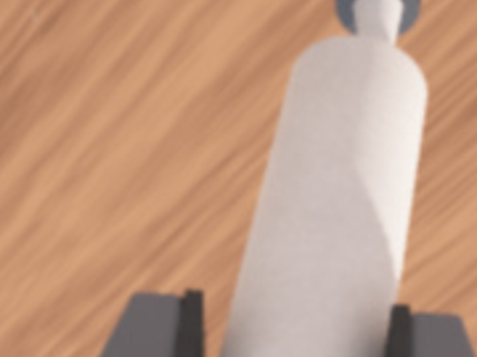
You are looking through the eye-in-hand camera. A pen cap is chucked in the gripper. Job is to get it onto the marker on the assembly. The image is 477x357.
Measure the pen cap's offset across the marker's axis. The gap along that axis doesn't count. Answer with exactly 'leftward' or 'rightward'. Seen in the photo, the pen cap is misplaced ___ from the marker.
leftward
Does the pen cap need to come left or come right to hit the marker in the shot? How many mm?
Right, 2 mm
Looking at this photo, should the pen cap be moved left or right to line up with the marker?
It should be moved right.
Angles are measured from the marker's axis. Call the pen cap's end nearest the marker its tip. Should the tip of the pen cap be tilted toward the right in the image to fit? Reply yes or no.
no
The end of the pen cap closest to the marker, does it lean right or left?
It leans right.
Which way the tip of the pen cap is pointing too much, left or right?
It points too much to the right.
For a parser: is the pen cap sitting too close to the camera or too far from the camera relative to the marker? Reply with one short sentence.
It is too far from the camera.
